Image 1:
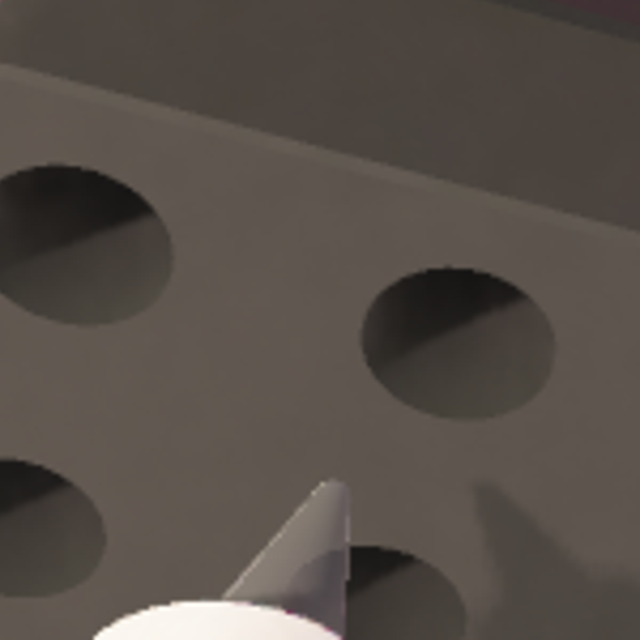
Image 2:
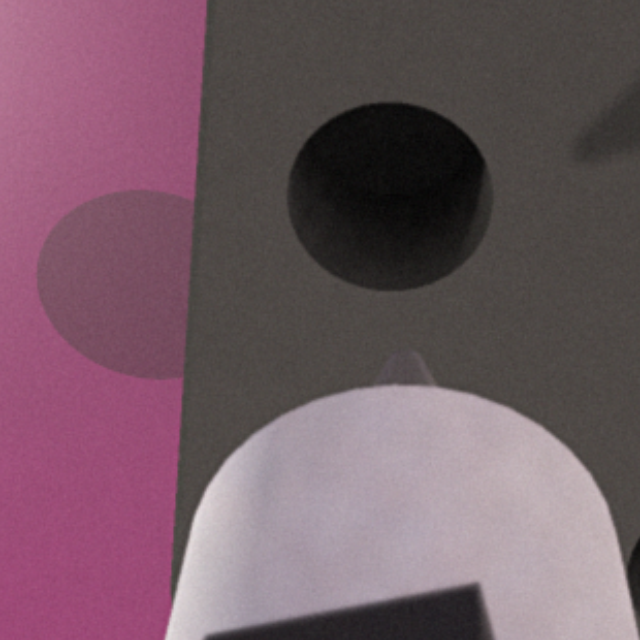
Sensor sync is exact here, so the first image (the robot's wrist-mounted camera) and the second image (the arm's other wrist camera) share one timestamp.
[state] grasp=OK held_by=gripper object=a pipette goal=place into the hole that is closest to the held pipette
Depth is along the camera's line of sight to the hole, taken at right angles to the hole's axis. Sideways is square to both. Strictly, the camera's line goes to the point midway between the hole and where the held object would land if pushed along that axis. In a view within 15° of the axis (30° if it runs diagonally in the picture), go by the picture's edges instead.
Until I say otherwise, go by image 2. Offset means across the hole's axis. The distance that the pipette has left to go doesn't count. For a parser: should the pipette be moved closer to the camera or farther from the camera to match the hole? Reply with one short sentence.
It should be moved closer to the camera.
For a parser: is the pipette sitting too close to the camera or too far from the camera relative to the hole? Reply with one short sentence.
It is too far from the camera.
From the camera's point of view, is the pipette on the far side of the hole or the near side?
The far side
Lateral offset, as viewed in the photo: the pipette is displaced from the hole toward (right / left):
Right
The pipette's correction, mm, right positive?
-1.4 mm
